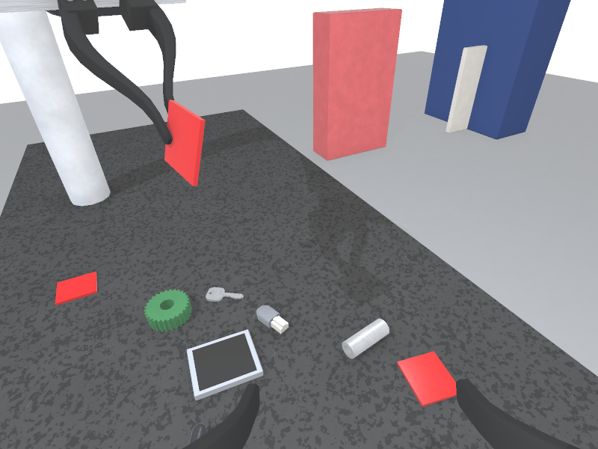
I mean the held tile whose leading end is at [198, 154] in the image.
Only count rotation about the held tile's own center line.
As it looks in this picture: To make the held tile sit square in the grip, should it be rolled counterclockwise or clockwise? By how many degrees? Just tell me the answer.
Counterclockwise, 17°
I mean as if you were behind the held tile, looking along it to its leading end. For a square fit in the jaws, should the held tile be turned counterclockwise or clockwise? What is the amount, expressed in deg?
Clockwise, 17°
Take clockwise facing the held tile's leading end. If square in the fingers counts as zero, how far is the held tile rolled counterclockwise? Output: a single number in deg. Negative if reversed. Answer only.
-17
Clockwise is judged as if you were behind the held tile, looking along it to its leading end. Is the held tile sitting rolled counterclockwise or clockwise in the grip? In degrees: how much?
Counterclockwise, 17°
